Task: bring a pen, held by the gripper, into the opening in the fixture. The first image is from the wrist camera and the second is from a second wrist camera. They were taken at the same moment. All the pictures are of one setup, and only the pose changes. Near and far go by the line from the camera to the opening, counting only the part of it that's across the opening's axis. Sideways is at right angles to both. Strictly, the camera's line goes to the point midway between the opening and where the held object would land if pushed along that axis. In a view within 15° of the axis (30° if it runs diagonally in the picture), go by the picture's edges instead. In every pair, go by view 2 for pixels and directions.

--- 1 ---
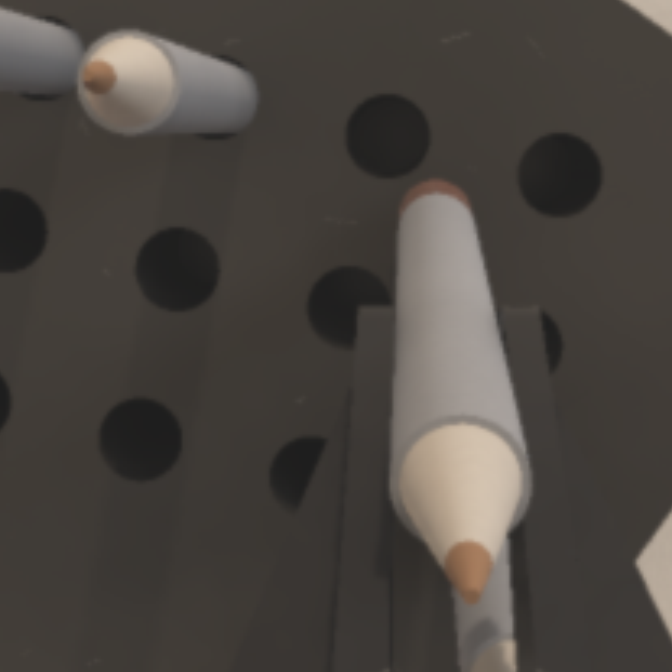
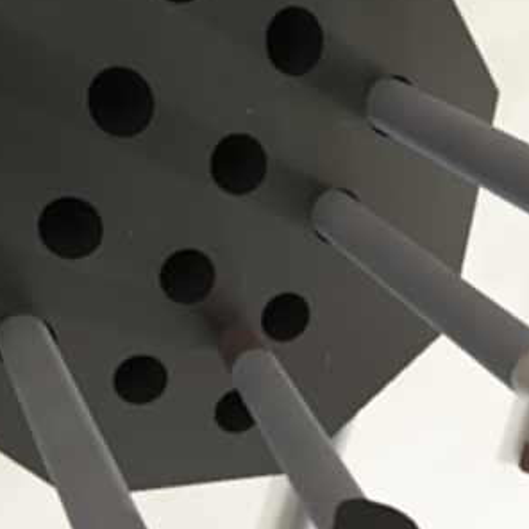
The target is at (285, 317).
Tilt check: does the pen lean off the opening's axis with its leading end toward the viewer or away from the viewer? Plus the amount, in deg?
away, 5°

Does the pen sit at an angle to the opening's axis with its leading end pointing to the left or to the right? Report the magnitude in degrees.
right, 4°
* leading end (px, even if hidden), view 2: (238, 343)

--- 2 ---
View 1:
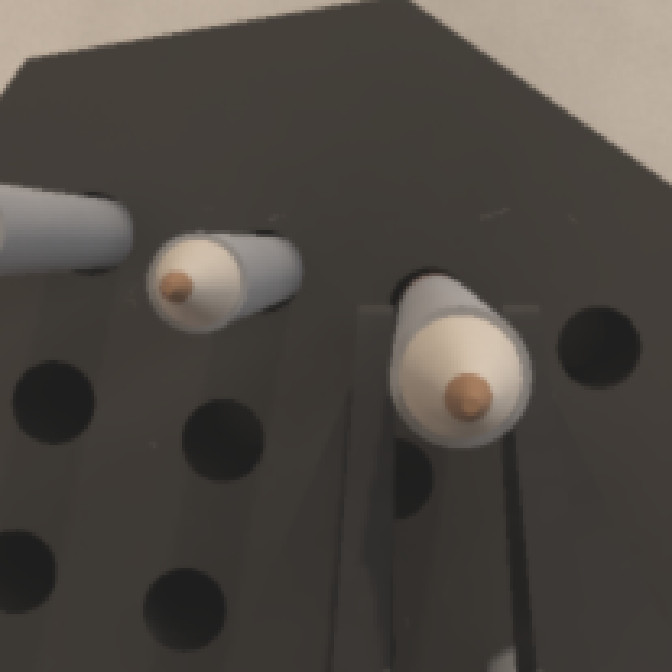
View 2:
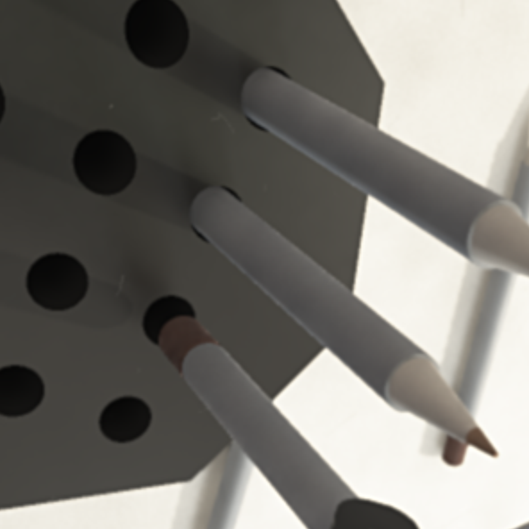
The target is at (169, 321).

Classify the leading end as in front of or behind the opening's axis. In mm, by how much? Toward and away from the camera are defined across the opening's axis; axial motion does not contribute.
behind, 0.4 mm

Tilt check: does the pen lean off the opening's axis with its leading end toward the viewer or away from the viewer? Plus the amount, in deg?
0°

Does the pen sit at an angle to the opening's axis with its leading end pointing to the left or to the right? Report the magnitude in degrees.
0°
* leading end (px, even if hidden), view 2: (179, 336)

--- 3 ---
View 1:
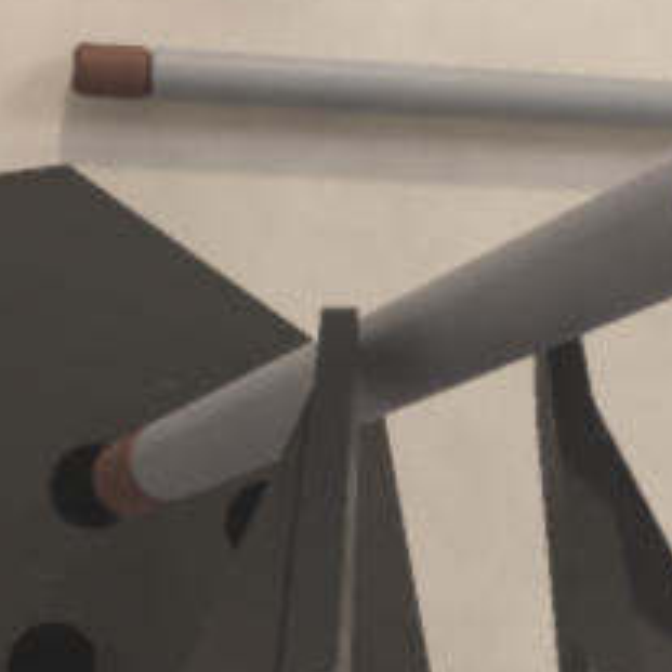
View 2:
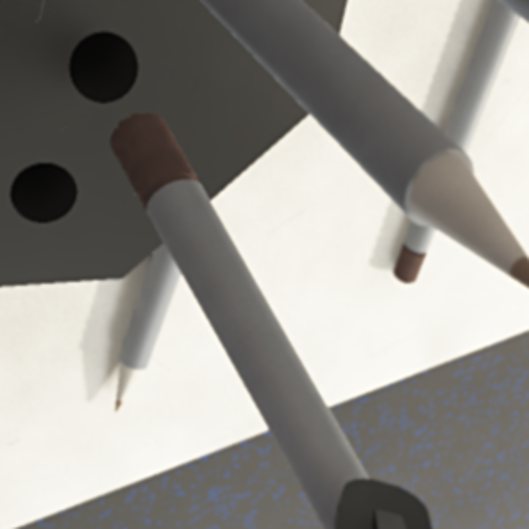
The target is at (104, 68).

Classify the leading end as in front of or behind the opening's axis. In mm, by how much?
behind, 2.2 mm

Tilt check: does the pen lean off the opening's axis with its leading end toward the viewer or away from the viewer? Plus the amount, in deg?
toward, 19°
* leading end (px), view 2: (134, 129)
